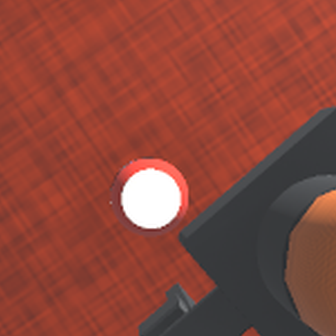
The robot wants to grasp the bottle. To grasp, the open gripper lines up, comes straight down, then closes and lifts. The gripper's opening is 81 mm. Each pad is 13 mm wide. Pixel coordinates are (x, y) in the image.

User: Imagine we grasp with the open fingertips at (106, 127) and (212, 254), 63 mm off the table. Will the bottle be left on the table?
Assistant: No
